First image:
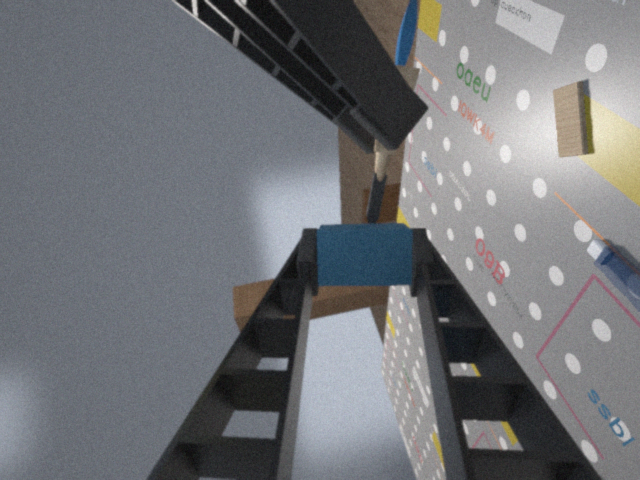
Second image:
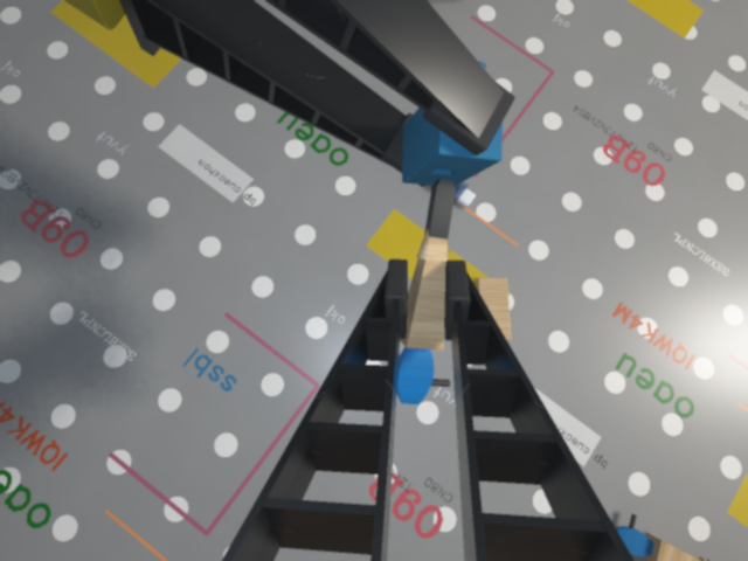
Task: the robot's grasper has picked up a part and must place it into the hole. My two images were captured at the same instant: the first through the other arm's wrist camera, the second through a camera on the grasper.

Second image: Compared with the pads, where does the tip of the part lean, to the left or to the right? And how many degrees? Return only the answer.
7.7 degrees right
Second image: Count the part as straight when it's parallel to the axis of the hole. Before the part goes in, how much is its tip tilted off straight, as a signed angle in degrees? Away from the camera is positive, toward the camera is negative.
-8.1°
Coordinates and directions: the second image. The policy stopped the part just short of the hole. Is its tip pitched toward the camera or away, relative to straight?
Its tip is pitched toward the camera.
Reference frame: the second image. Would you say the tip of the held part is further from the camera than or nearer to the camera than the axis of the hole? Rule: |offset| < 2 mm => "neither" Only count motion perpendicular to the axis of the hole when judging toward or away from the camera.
Further
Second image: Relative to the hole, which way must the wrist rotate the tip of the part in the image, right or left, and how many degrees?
Left, 8.1 degrees
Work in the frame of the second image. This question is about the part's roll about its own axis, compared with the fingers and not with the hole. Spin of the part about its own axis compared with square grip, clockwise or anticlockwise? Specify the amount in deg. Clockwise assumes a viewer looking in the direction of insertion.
20.0 degrees clockwise
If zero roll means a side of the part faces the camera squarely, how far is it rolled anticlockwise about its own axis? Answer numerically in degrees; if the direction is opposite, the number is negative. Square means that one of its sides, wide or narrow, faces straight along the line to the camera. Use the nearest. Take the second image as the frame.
-22.3
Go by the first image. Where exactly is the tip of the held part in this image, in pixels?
[371, 222]
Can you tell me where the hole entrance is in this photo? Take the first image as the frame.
[362, 227]
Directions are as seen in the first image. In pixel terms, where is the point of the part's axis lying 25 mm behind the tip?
[384, 151]
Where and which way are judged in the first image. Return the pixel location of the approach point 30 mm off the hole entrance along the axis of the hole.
[361, 139]
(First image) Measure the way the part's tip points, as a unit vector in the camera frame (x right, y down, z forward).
[-0.15, 0.96, 0.23]
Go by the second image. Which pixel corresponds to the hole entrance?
[443, 172]
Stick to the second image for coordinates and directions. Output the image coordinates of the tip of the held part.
[444, 180]
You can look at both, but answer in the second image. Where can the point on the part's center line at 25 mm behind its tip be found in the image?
[432, 261]
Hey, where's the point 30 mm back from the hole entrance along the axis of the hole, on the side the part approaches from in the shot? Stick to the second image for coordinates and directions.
[442, 273]
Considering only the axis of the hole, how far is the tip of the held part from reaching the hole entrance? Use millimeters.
1.5 mm
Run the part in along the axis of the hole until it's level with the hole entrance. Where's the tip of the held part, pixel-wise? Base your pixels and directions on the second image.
[445, 175]
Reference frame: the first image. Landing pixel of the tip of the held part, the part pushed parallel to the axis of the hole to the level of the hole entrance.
[371, 226]
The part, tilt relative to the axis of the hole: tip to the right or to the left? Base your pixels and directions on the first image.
Left
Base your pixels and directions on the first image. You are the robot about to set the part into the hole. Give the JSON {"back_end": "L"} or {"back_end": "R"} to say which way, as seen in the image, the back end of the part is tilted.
{"back_end": "R"}
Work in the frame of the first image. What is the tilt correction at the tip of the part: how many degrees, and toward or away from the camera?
3.9° toward the camera
